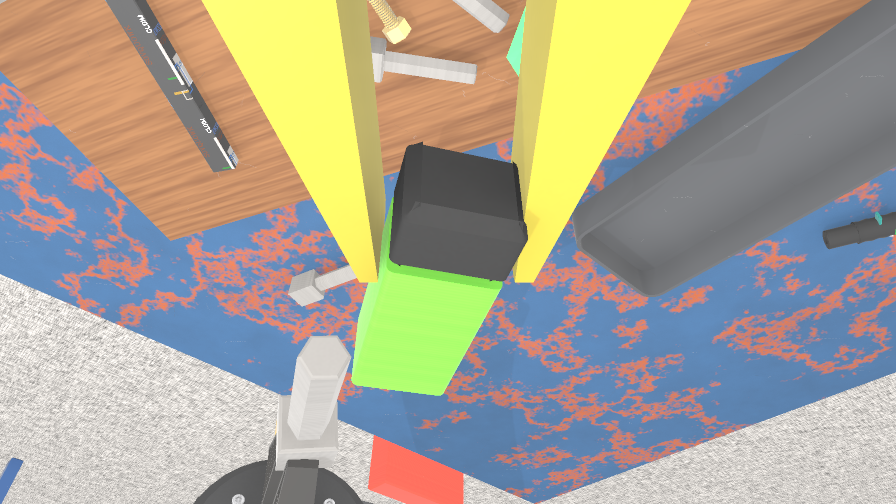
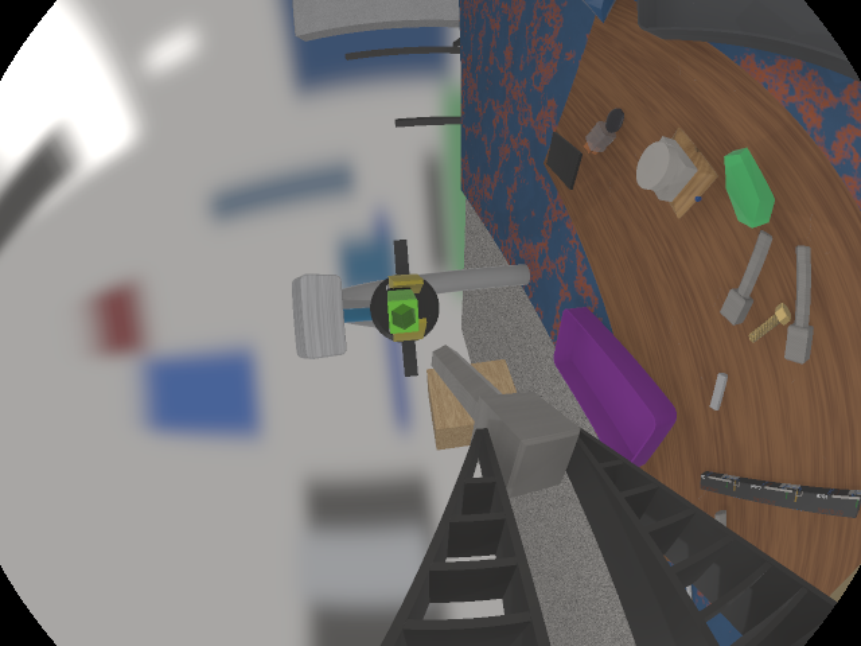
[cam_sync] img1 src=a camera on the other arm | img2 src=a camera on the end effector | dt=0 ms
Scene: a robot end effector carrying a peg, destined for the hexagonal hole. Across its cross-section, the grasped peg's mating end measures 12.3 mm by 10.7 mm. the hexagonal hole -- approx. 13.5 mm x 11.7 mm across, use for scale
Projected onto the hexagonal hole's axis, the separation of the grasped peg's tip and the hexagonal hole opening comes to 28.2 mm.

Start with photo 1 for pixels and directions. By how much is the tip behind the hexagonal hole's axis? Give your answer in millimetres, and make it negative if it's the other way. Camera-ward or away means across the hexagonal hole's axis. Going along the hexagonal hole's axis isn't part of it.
+12.1
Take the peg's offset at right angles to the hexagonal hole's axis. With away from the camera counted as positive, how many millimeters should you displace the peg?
-12.1 mm
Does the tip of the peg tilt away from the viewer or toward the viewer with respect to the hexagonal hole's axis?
toward
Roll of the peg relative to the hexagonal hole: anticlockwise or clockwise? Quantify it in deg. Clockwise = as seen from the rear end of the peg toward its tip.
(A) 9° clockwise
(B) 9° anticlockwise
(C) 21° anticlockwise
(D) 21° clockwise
A
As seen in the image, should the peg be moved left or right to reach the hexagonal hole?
Right
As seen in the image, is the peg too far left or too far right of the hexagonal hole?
Too far left
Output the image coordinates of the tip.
[324, 356]
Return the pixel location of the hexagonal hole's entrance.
[399, 355]
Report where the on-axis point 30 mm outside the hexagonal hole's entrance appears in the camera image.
[371, 424]
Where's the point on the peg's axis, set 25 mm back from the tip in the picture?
[315, 392]
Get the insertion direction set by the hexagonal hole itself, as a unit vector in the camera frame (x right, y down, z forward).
[0.26, -0.63, -0.73]
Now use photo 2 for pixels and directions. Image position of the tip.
[443, 357]
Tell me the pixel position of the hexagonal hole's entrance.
[403, 316]
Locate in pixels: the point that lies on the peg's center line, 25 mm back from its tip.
[465, 382]
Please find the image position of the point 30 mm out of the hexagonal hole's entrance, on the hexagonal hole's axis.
[408, 334]
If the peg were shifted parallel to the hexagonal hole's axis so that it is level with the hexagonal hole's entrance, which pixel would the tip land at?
[433, 337]
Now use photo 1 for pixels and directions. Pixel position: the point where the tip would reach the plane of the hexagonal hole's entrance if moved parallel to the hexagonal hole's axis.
[341, 283]
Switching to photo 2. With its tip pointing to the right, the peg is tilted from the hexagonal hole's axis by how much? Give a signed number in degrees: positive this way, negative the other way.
-8
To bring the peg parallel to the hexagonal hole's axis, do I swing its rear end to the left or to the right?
left
